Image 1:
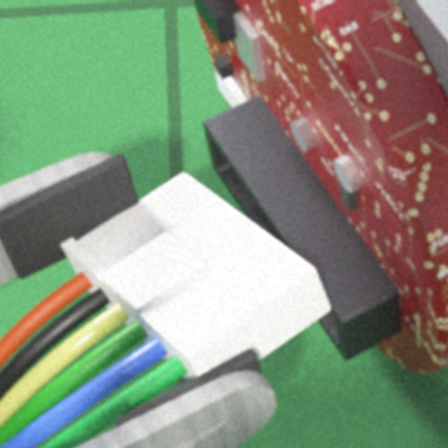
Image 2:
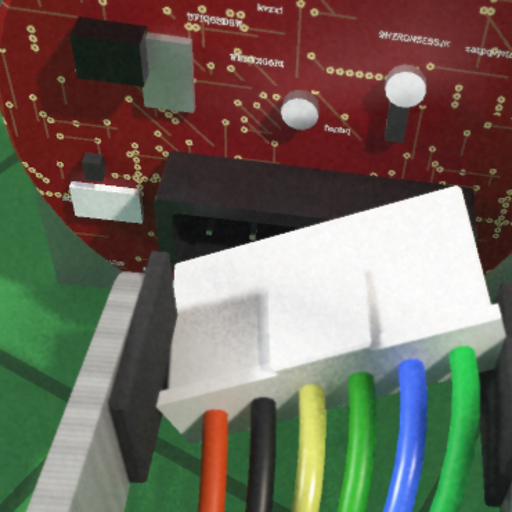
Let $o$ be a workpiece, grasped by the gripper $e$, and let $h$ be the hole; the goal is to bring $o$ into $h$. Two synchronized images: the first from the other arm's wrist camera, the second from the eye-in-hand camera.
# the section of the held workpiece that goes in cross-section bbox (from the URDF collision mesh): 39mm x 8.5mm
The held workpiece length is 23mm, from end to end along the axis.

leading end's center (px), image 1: [255, 238]
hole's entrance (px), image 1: [273, 240]
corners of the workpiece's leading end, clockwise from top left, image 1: [183, 170], [315, 268], [333, 311], [202, 211]
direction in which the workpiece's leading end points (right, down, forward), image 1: [0.76, -0.58, 0.30]
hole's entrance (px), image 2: [316, 252]
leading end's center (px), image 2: [323, 246]
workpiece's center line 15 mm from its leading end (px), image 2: [331, 332]
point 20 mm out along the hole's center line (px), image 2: [303, 365]
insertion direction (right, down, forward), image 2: [0.01, -0.77, 0.63]
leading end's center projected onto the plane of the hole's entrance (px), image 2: [325, 229]
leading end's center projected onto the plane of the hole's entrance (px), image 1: [274, 228]
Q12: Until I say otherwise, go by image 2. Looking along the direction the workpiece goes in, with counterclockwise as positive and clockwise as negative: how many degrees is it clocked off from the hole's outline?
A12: 23°
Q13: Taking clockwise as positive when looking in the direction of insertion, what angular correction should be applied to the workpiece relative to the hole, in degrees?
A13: 23°
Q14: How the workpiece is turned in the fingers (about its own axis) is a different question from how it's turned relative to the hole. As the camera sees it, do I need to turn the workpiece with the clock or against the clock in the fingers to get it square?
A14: with
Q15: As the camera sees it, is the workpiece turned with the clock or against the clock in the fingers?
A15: against
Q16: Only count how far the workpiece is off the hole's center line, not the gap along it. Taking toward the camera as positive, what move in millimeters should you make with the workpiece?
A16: -4.7 mm
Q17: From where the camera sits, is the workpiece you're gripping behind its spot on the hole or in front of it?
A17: In front
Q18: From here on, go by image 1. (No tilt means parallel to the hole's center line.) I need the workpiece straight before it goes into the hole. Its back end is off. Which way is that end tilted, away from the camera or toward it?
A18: Toward the camera.
